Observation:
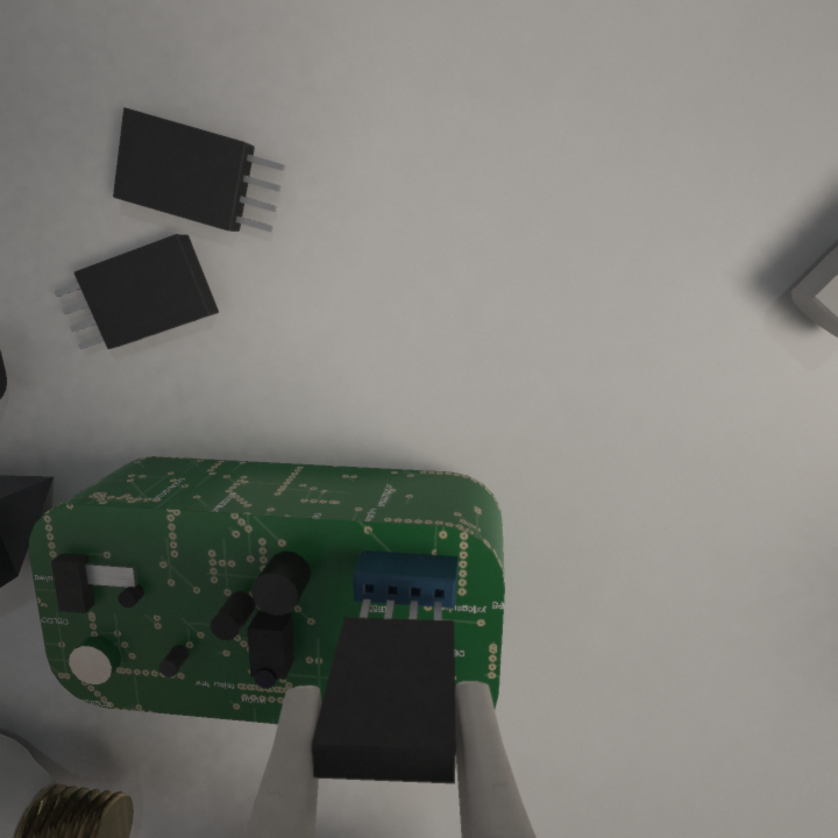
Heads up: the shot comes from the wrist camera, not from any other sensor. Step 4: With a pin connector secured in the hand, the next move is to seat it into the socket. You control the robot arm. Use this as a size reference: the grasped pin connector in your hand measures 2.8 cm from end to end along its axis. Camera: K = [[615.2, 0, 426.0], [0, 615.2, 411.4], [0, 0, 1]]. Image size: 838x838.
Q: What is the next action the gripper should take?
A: Swing the pin connector's rear end 4° left, pivoting on its tip. Move the pin connector 0.9 mm to the near side. Then push it straight in.
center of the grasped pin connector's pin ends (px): (402, 603)
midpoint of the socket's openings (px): (403, 591)
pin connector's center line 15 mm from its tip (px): (393, 675)
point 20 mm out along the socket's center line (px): (380, 683)
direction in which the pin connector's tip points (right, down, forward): [0.03, -0.30, 0.95]
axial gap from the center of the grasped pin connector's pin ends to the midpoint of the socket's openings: 1.7 mm
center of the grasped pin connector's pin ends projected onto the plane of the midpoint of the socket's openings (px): (404, 597)
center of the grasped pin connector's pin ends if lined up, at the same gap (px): (402, 598)
